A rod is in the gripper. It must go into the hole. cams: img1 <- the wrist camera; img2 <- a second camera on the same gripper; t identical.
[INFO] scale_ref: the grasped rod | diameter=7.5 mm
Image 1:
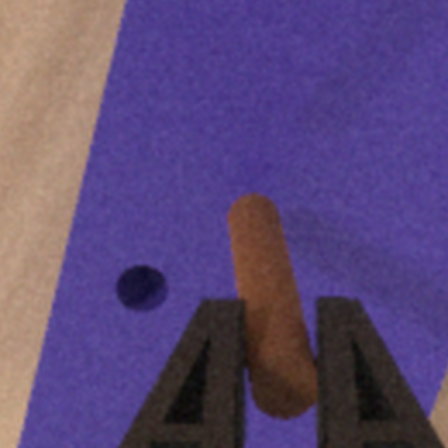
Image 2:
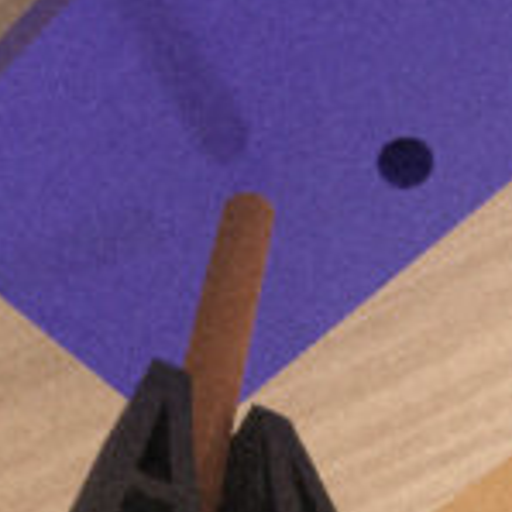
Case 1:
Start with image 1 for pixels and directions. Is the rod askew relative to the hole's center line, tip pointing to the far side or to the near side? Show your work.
Tip at (253, 218)
50 mm back along its center line: (277, 347)
If it were straight, that would be at (259, 391)
The difference has a component of 43.6 px to the near side
At about 7.76 px/mm, that's 43.6 / 7.76 = 5.6 mm
Its tail end leans asin(5.6 / 50) = 6° that way, so its tip points to the far side
=> far side
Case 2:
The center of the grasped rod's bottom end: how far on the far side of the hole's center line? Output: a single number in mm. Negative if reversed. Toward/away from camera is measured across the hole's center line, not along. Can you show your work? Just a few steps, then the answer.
Image 1: tip at (253, 218), hole at (142, 289)
Image 2: tip at (248, 214), hole at (405, 162)
Let g be the gap along the axis, d the offset away from image 1's camera, and s the offset to the right in image 1
s ≈ 15.9 mm
In image 1 it looks -12.0 mm out along the axis: 0.44 g + 0.9 d - 0.07 s = -12.0
In image 2 it looks 3.6 mm out along the axis: 0.42 g - 0.65 d - 0.63 s = 3.6
Solving: g = 7.8 mm, d = -15.9 mm
=> -15.9
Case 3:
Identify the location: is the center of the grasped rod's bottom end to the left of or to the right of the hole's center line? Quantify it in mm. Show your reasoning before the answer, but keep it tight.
Tip at (253, 218), hole at (142, 289)
Gap along the axis ≈ 7.6 mm
Pushed straight in, it lands at (253, 198)
Its miss has a component of 106.3 px right
Scale that way ≈ 6.67 px/mm
Offset = 106.3 / 6.67 = 15.9 mm
=> right, 15.9 mm
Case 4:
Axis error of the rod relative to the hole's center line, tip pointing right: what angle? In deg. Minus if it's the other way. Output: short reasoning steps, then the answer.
Tip at (253, 218)
50 mm back along its center line: (277, 347)
If it were straight, that would be at (259, 391)
The difference has a component of 15.2 px right
At about 8.81 px/mm, that's 15.2 / 8.81 = 1.7 mm
Its tail end leans asin(1.7 / 50) = 2° that way, so its tip points left
=> -2
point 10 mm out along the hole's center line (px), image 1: (138, 318)
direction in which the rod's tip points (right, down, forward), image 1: [-0.06, -0.32, 0.95]
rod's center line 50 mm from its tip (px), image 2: (197, 441)
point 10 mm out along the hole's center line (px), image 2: (409, 193)
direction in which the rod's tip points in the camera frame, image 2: [0.15, -0.58, 0.80]
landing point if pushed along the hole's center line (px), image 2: (249, 191)
